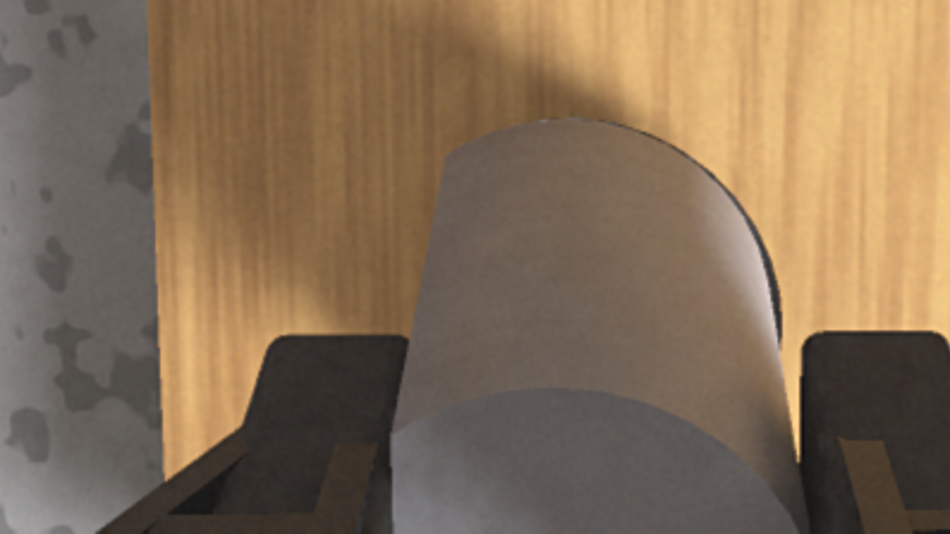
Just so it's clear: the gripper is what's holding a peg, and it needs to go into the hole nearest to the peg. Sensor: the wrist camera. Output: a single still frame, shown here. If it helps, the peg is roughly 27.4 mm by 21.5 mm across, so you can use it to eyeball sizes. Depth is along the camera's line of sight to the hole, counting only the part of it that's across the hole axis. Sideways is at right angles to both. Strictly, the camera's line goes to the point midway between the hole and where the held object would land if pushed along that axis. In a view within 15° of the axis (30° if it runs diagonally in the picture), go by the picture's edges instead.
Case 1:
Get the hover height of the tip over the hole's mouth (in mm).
4.8 mm
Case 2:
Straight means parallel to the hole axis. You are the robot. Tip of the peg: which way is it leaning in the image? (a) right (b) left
b
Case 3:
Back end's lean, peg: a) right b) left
a
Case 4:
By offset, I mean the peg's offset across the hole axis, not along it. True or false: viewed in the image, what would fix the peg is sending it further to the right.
True
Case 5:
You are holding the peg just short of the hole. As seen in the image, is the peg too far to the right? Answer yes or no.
No
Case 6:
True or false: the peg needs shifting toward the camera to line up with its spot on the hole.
False
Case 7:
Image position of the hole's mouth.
(580, 314)
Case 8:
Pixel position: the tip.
(565, 316)
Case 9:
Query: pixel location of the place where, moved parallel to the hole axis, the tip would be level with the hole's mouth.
(579, 291)
